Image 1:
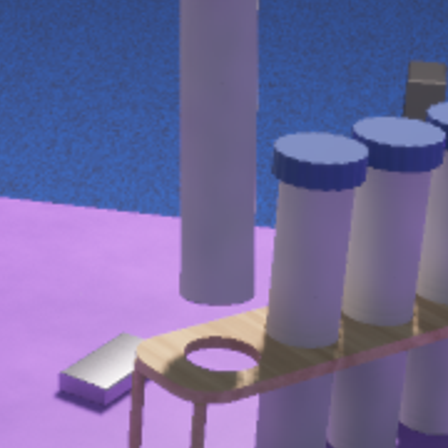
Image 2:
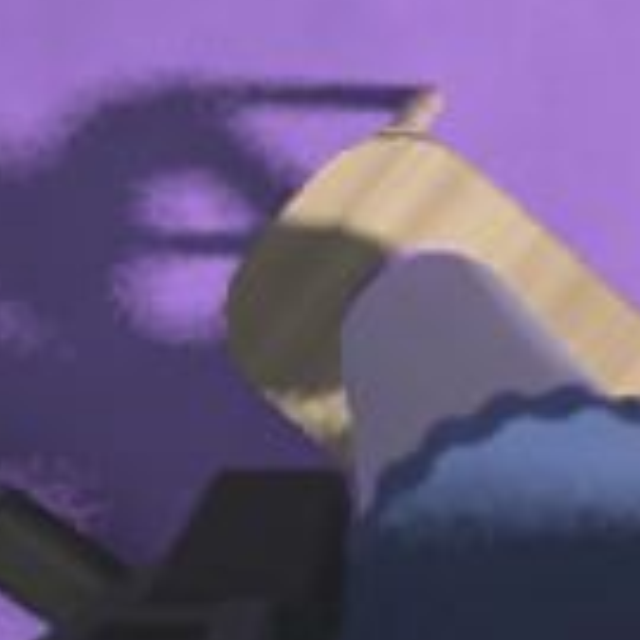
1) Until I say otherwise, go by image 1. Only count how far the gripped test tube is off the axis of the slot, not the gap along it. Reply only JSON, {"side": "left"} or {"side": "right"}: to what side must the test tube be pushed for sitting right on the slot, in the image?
{"side": "right"}
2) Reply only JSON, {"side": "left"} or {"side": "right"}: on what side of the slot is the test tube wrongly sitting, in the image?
{"side": "left"}
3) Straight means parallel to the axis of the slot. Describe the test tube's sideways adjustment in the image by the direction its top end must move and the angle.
Right, 4°
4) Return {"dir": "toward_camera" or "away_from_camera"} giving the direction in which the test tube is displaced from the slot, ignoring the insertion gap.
{"dir": "away_from_camera"}
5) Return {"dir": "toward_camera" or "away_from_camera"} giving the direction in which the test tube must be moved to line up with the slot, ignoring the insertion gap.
{"dir": "toward_camera"}
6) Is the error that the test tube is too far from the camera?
Yes
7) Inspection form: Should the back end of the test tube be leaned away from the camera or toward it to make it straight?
The back end should be leaned 10° toward the camera.
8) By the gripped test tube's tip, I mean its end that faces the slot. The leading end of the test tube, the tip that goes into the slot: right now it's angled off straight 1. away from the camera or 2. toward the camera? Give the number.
2
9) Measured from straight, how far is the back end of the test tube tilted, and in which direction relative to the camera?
10°, away from the camera
